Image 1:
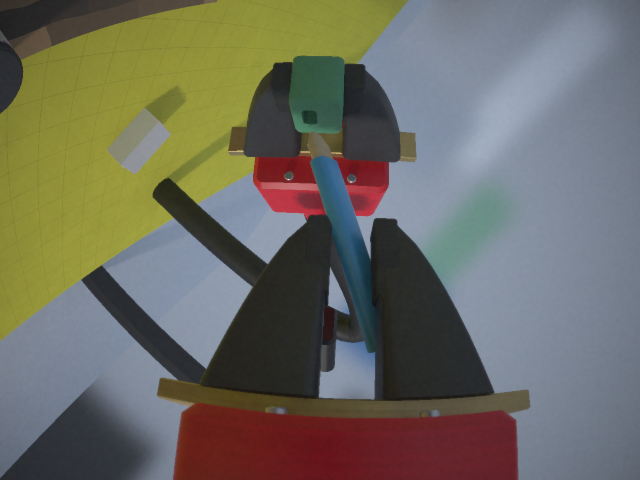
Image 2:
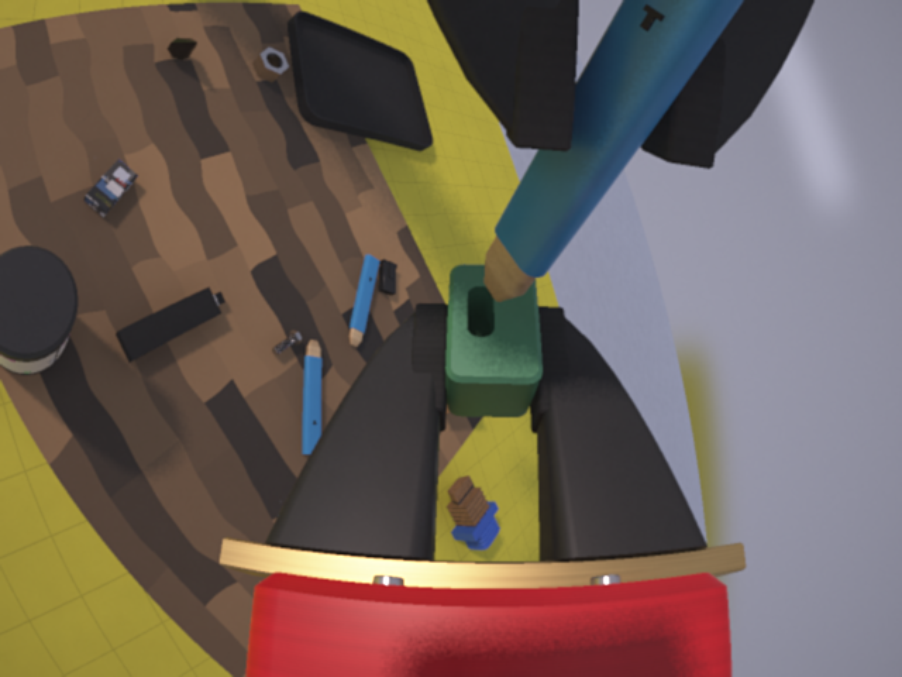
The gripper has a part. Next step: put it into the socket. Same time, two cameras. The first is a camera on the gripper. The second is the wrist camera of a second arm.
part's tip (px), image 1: (314, 134)
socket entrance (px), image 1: (309, 117)
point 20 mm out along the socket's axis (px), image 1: (306, 165)
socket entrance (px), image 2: (480, 310)
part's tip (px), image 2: (493, 290)
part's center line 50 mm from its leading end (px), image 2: (631, 76)
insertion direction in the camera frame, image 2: [0.01, 0.50, 0.87]
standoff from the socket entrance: 7 mm
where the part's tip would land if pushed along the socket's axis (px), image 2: (491, 310)
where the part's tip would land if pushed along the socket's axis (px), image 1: (315, 117)
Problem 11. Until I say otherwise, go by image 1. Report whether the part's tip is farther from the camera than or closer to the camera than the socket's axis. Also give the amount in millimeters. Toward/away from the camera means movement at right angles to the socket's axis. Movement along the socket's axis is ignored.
0 mm
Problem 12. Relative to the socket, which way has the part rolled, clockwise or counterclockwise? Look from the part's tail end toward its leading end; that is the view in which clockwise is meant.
counterclockwise
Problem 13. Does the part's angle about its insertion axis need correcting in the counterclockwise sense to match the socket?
No.
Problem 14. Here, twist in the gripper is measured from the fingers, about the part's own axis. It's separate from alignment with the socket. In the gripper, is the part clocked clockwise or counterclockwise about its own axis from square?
counterclockwise
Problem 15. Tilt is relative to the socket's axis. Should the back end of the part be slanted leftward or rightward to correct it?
It should be slanted leftward.
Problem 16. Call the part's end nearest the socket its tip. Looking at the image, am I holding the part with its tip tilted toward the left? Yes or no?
Yes
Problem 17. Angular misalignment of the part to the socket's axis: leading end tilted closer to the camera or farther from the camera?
farther
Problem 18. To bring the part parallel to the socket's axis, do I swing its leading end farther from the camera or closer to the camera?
closer
